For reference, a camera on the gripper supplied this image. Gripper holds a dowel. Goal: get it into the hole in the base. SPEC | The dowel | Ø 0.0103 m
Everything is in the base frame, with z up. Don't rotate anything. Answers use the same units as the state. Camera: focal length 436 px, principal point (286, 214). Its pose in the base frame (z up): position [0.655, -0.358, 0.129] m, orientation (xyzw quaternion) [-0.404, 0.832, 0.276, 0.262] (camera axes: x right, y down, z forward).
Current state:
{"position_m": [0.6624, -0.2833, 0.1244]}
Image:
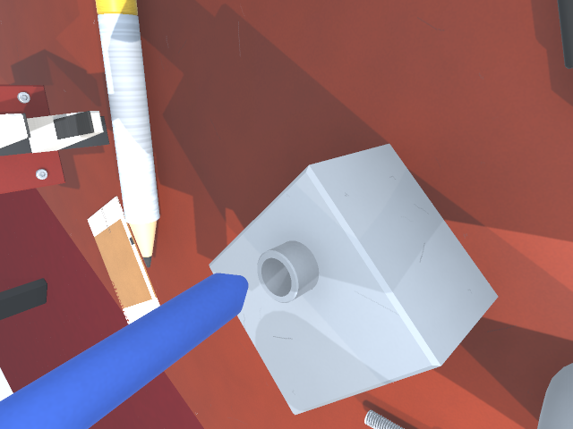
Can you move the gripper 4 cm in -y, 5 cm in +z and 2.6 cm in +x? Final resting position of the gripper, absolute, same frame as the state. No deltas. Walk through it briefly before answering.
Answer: Now at [0.6624, -0.2833, 0.1244]
Move by [0.0260, -0.0400, 0.0500]
x: 0.6624 + 0.0260 = 0.6884
y: -0.2833 - 0.0400 = -0.3233
z: 0.1244 + 0.0500 = 0.1744
Final answer: [0.6884, -0.3233, 0.1744]
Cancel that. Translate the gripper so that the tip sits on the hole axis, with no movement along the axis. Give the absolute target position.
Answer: [0.6611, -0.2756, 0.1244]
